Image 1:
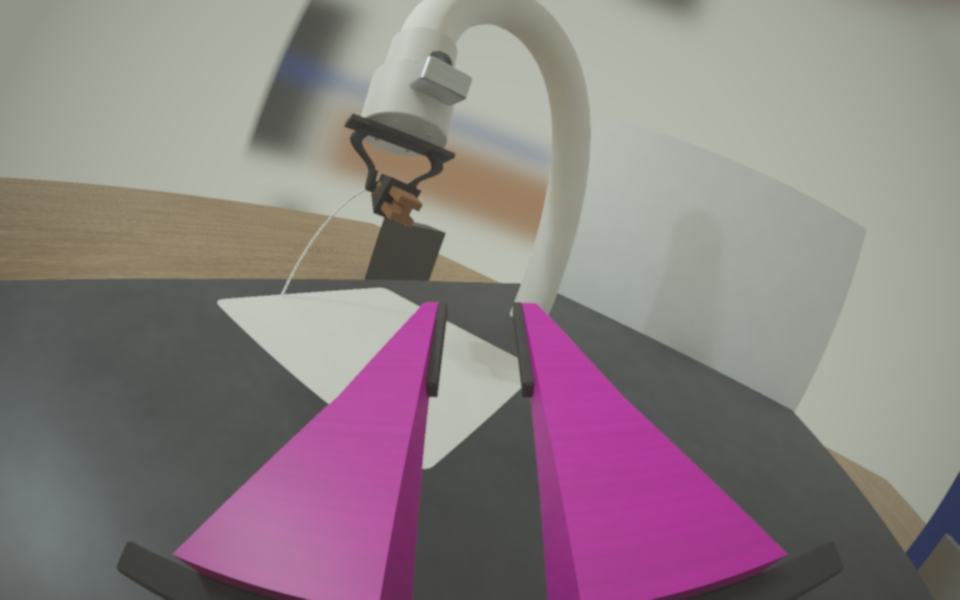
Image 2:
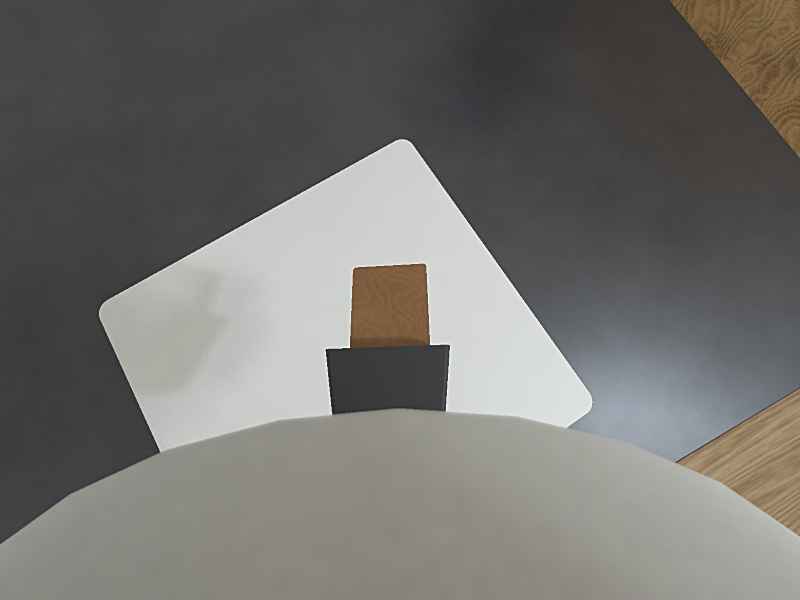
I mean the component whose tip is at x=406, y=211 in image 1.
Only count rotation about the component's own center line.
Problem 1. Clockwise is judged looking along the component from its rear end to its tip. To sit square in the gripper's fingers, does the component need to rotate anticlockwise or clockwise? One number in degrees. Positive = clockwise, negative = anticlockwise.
5.8

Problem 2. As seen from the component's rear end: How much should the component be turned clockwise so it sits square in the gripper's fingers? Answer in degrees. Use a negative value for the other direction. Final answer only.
5.8

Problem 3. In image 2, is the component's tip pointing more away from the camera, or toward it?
Away

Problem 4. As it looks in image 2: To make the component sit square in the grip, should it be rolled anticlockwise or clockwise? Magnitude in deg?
5.8 degrees clockwise

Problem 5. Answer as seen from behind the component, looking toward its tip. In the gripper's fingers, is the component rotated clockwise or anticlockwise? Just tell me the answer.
Anticlockwise
